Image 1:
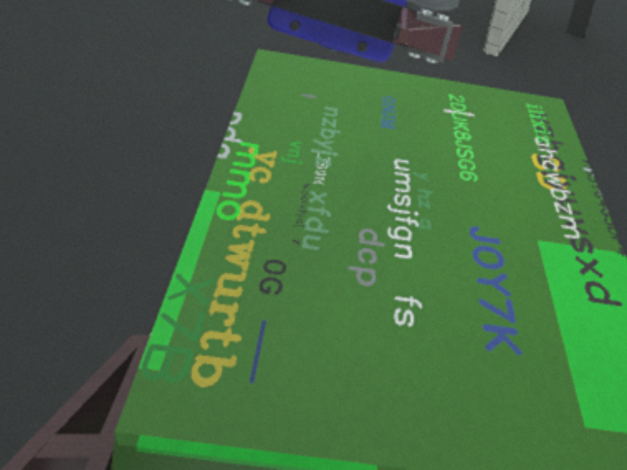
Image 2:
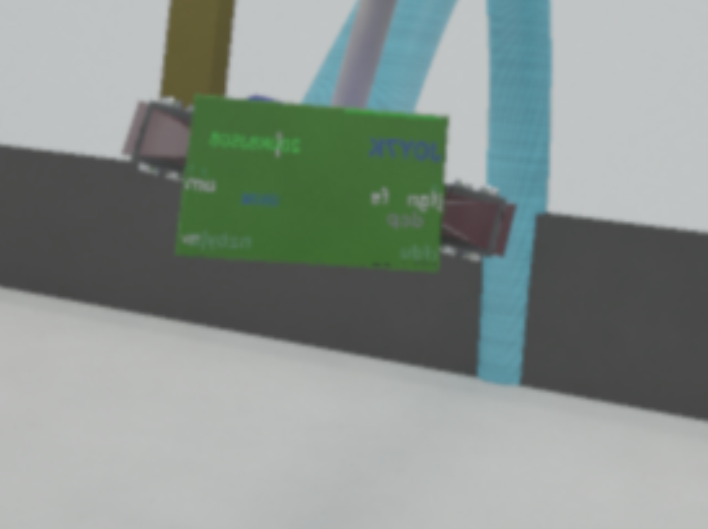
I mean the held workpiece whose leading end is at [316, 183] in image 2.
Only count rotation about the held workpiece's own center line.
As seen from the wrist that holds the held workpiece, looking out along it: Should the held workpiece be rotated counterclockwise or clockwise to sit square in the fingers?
counterclockwise
